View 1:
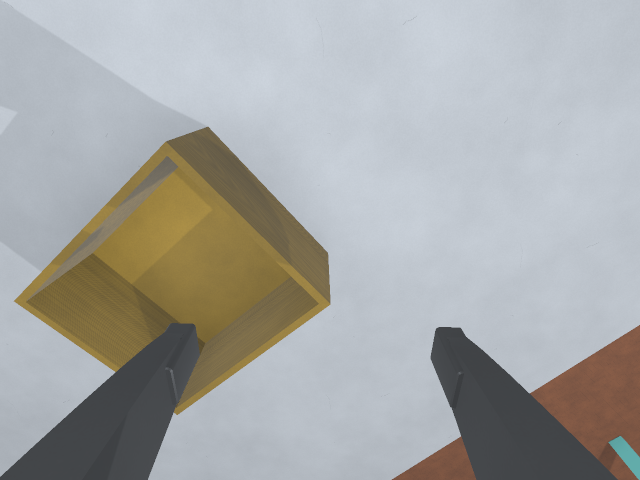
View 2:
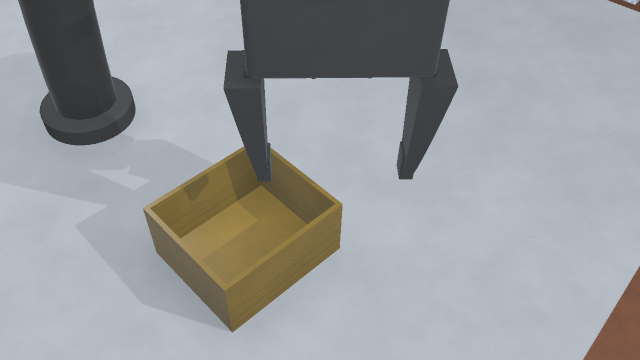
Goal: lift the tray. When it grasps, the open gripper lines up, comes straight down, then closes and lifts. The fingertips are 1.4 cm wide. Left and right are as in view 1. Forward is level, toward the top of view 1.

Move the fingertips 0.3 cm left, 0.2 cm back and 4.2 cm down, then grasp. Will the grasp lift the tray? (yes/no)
yes

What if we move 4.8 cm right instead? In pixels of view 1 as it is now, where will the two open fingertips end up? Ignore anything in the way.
[318, 339] and [552, 343]

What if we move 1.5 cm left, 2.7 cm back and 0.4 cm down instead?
[175, 382] and [388, 385]
